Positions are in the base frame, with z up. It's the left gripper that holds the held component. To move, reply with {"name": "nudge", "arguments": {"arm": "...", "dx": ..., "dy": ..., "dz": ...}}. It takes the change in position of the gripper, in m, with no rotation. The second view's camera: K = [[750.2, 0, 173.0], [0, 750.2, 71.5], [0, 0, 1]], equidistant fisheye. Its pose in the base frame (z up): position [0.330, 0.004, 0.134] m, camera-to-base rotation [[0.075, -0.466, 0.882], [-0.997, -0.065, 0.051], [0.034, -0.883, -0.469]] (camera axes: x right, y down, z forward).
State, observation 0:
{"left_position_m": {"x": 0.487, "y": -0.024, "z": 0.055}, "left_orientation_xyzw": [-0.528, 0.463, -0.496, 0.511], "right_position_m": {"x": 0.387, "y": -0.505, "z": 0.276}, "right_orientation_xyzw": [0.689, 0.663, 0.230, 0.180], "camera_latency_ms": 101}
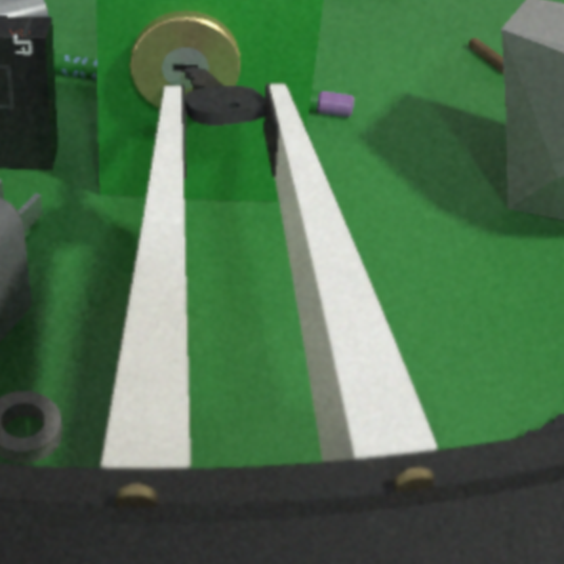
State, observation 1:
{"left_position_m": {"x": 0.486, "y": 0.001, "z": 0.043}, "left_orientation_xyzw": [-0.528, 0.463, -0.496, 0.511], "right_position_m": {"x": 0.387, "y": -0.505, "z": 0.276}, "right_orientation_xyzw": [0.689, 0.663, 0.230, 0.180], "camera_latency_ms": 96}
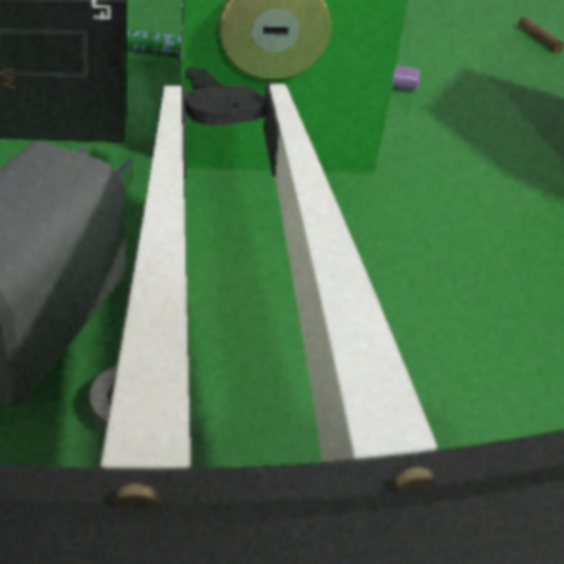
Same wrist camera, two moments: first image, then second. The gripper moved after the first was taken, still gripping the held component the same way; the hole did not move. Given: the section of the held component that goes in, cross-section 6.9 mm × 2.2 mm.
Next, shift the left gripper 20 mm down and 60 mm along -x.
{"name": "nudge", "arguments": {"arm": "left", "dx": -0.060, "dy": 0.000, "dz": -0.020}}

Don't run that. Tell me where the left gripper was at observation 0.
{"x": 0.487, "y": -0.024, "z": 0.055}

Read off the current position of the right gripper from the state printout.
{"x": 0.387, "y": -0.505, "z": 0.276}
